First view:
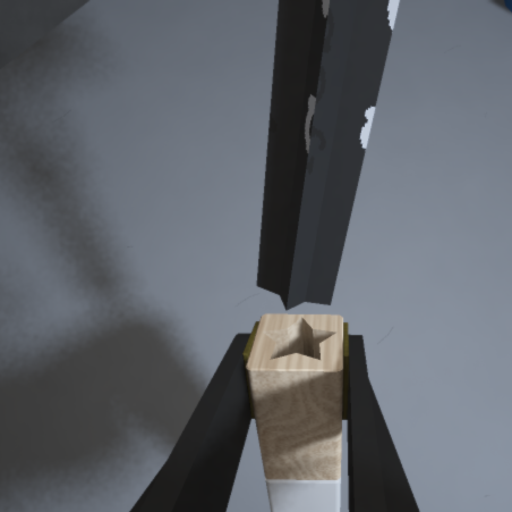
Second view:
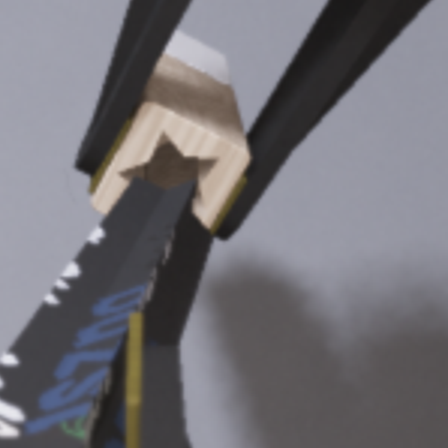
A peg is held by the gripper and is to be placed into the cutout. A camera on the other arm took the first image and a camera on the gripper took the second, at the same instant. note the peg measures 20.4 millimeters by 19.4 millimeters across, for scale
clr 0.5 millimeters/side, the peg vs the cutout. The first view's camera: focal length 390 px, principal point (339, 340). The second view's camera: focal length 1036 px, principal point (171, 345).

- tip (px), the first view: (296, 289)
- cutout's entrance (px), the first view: (298, 339)
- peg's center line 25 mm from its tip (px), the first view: (310, 199)
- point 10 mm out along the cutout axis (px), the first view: (296, 309)
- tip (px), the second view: (165, 218)
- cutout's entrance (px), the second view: (170, 181)
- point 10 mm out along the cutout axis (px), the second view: (170, 198)
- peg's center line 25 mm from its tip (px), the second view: (147, 254)
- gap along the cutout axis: 14.9 mm
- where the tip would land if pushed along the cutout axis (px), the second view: (164, 191)
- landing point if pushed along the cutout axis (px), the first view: (299, 333)
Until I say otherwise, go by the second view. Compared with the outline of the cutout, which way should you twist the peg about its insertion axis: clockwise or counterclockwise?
Twist it clockwise.
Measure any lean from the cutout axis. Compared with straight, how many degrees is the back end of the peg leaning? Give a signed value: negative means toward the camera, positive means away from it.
-8°
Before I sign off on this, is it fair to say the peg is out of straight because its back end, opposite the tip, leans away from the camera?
No
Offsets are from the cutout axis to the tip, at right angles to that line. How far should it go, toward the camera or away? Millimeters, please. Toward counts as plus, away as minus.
+2.3 mm
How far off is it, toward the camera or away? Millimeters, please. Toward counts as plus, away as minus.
-2.3 mm
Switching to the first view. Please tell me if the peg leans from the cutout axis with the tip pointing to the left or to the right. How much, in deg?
10° left
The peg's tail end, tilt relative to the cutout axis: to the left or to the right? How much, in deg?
10° right
